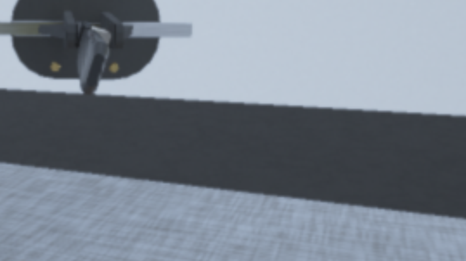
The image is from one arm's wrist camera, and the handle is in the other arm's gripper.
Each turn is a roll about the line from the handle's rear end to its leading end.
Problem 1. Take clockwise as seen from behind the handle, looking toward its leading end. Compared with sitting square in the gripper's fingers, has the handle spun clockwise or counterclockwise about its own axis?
Counterclockwise
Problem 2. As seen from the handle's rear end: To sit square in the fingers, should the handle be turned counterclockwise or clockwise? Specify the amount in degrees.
Clockwise, 16.1 degrees
